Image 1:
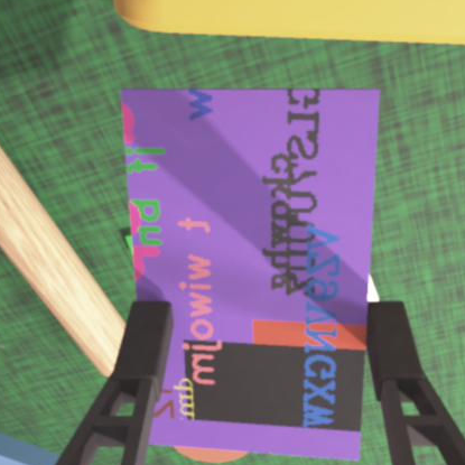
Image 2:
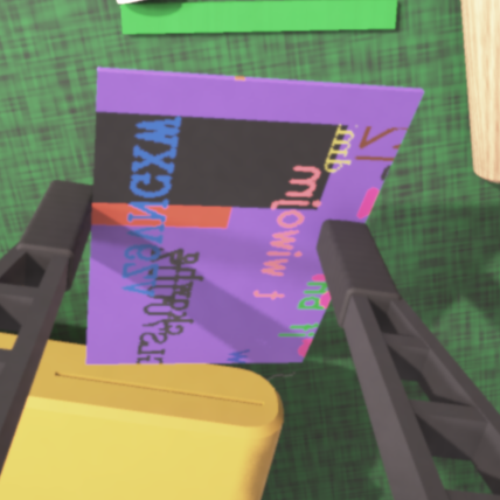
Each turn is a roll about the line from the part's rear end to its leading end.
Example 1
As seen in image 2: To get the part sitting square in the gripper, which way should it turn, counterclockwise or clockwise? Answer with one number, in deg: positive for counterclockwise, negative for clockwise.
-8.5
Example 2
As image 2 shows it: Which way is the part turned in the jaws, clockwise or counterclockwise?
Counterclockwise
